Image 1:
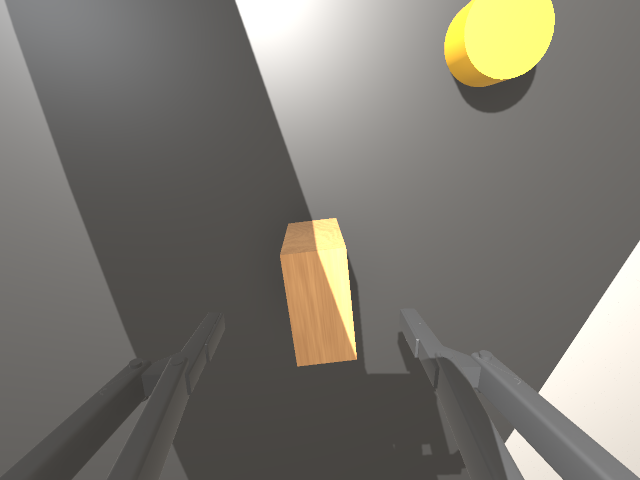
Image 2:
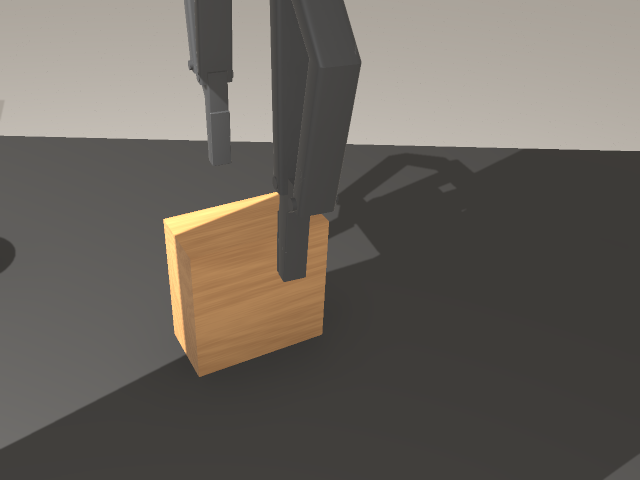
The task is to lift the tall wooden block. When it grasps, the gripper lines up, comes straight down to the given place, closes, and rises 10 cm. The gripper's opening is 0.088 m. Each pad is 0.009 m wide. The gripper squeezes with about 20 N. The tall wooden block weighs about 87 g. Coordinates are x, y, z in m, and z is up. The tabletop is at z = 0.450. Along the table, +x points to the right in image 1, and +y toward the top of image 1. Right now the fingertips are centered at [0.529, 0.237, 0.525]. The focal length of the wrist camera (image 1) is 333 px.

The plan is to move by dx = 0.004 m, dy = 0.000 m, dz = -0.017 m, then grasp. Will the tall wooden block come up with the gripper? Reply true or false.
true
